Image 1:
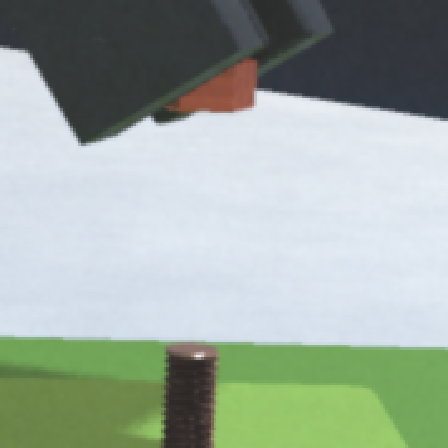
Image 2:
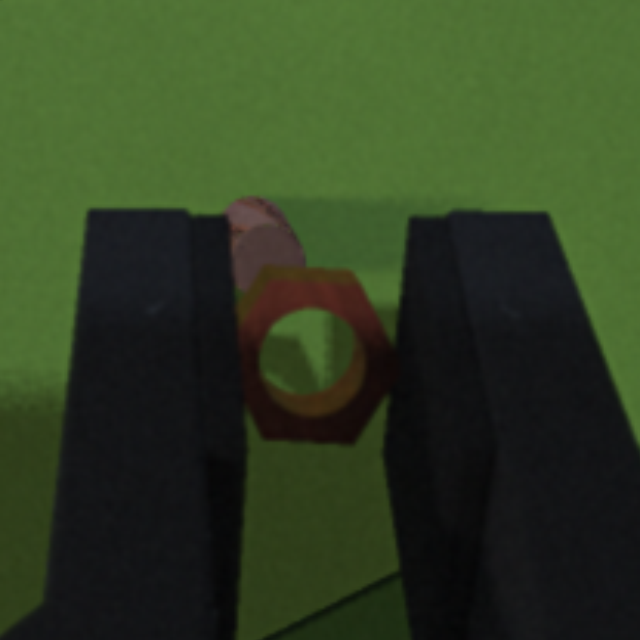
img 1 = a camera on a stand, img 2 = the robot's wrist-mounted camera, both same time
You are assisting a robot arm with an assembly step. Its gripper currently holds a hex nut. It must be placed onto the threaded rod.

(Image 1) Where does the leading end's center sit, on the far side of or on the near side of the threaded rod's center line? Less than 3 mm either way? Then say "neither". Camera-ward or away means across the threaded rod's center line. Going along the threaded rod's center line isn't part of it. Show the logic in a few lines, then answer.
Leading end at (202, 106), threaded rod at (192, 348)
Gap along the axis ≈ 25.9 mm
Pushed straight on, it lands at (190, 348)
Its miss has a component of 0.2 px to the far side
Scale that way ≈ 2.12 px/mm
Offset = 0.2 / 2.12 = 0.1 mm
Answer: neither
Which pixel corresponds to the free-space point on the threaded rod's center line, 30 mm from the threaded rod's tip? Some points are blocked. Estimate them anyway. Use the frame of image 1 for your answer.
(205, 68)
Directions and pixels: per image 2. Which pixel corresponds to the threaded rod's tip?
(267, 263)
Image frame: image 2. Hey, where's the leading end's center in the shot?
(303, 343)
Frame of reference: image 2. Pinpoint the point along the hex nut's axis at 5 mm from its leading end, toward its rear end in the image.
(312, 362)
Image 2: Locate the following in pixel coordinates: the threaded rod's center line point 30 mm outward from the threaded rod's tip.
(310, 355)
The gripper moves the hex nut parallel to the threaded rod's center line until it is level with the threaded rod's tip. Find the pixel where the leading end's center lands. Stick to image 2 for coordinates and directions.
(267, 265)
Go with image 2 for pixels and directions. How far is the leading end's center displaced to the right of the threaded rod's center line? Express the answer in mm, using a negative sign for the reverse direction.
0.0
